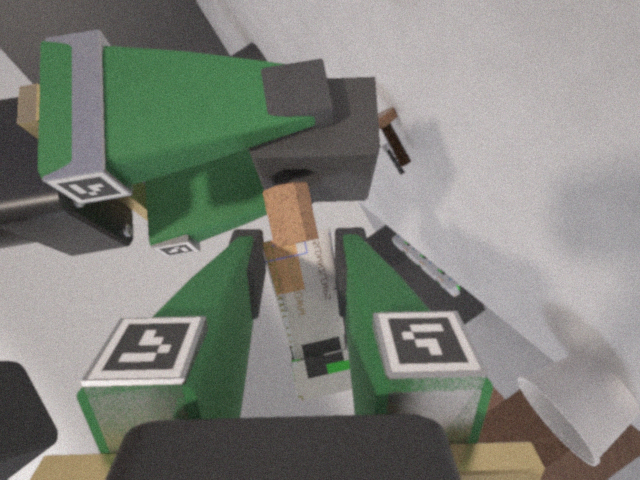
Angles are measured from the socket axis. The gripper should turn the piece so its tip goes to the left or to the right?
So the tip goes to the right.

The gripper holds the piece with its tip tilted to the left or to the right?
The tip is tilted to the left.

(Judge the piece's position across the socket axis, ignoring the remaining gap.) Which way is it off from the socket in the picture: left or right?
Left

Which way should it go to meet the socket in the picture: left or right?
Right

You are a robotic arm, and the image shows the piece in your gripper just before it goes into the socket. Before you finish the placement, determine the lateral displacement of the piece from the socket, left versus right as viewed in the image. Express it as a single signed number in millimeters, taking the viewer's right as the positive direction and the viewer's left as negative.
-4.2 mm

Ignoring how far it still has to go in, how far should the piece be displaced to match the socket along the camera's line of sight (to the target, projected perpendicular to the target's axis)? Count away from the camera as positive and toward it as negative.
+1.8 mm

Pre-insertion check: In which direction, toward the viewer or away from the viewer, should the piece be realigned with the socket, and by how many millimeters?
Away from the viewer, 1.8 mm

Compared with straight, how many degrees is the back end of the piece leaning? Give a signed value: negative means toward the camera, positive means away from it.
+12°
